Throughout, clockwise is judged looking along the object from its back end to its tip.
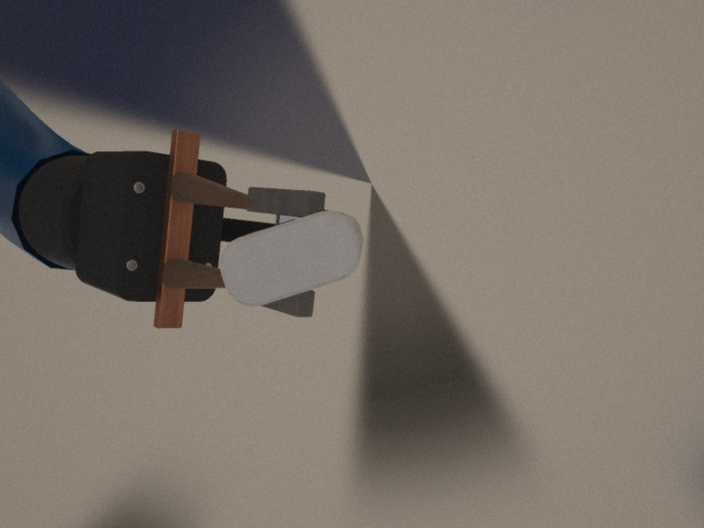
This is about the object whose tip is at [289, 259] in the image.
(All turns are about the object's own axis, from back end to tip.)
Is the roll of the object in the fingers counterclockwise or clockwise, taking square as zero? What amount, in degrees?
clockwise, 24°
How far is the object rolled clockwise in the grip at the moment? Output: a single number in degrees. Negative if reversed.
24
